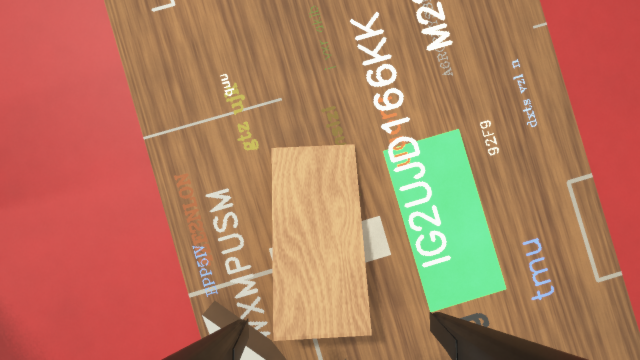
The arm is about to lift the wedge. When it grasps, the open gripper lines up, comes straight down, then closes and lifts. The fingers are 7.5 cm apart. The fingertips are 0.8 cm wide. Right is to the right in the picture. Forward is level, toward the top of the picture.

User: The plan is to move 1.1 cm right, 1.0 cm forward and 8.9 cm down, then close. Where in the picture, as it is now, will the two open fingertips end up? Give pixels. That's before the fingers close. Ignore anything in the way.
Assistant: [289, 258] and [400, 254]

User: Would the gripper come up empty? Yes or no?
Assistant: Yes
